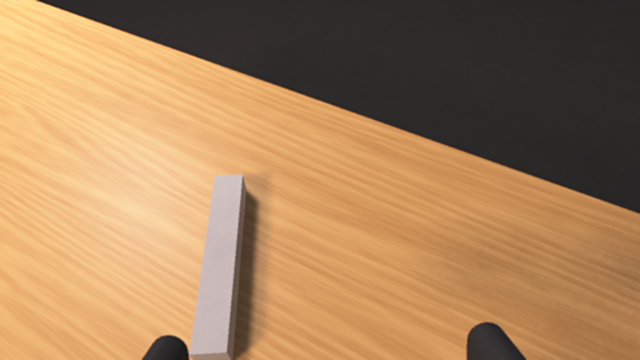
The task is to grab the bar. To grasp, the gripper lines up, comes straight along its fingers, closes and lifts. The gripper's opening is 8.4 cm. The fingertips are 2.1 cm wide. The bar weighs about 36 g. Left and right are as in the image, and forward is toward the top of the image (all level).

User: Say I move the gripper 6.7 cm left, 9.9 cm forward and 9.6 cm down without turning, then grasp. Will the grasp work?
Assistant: Yes
